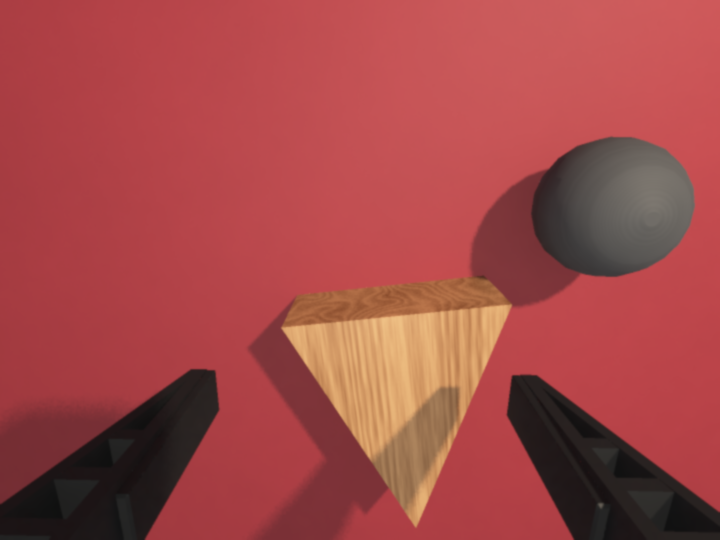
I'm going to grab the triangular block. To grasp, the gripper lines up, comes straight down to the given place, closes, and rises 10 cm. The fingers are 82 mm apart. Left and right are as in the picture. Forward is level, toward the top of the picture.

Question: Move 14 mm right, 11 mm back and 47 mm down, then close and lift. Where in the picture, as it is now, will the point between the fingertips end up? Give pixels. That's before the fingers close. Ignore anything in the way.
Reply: (397, 351)

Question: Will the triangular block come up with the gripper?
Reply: Yes.

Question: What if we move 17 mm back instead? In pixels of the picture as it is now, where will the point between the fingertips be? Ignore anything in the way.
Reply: (362, 443)
